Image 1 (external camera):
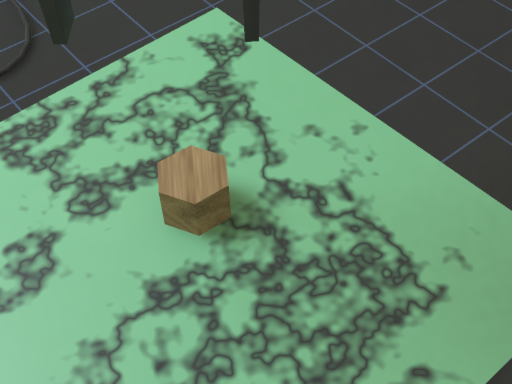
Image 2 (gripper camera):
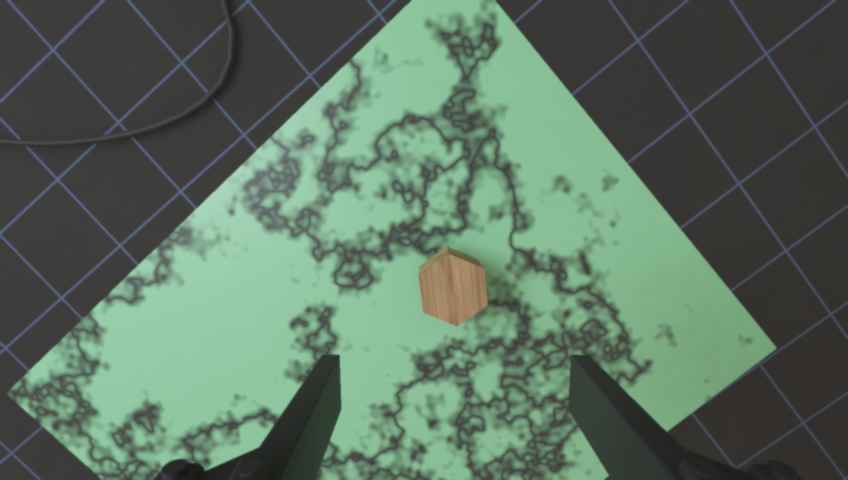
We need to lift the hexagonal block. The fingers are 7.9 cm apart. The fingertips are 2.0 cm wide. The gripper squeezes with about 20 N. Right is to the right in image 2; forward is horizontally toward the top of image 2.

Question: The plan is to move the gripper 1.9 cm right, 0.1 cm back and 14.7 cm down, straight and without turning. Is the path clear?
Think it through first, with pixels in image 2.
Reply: Path of the gripper's tip: (454, 382) to (467, 280)
Height above the table: 13.1 cm to -1.6 cm
After 13.3 cm, a finger hits the table at (536, 271).
Answer: No.
